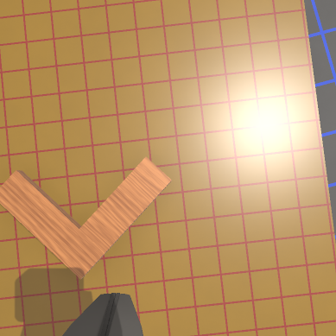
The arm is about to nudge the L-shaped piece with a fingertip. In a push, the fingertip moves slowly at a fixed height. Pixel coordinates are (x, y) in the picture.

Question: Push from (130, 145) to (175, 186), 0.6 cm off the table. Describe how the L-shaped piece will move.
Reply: It slides, and turns clockwise by about 25° (seen from above).
